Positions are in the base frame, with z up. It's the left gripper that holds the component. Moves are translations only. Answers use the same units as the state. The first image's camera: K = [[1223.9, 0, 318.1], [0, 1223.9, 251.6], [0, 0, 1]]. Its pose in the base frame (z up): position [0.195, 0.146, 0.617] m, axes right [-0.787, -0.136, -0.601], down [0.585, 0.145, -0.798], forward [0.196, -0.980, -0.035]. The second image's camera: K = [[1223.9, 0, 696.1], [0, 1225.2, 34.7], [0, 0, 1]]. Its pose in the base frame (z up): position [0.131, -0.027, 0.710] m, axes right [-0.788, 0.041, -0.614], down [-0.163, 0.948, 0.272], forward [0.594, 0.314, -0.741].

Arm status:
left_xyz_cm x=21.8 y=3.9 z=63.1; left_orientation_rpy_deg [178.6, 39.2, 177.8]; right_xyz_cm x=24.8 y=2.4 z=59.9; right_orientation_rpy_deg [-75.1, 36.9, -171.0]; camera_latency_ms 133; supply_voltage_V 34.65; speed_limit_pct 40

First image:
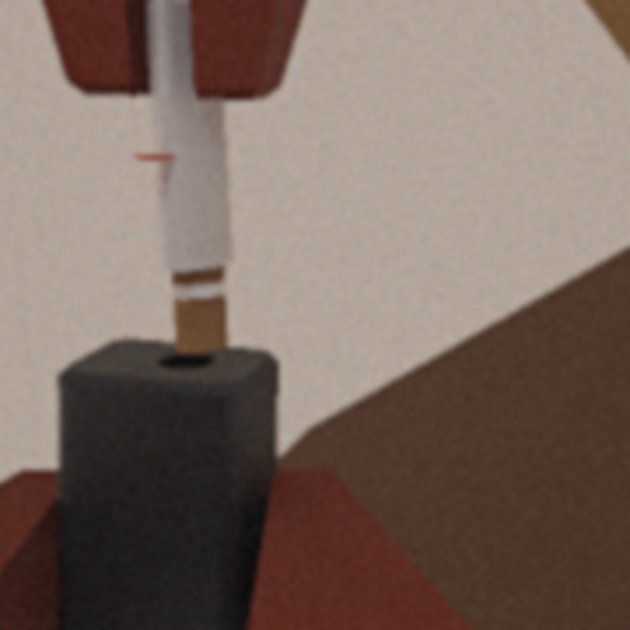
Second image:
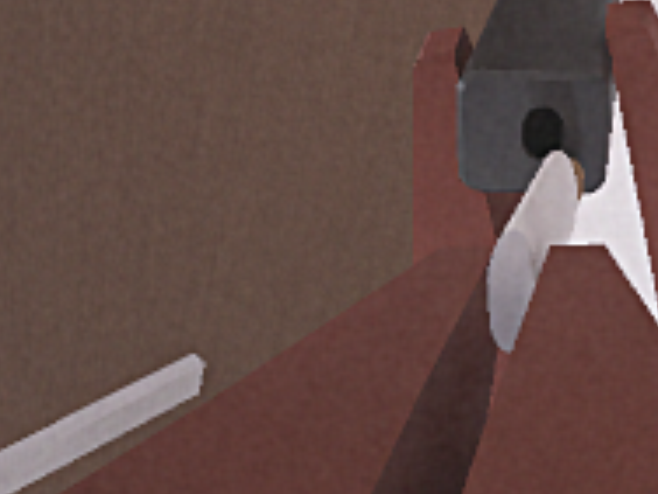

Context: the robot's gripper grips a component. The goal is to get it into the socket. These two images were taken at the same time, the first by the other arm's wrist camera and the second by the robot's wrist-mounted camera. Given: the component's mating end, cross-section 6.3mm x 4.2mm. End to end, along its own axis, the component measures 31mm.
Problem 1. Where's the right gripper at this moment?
x=24.8 y=2.4 z=59.9
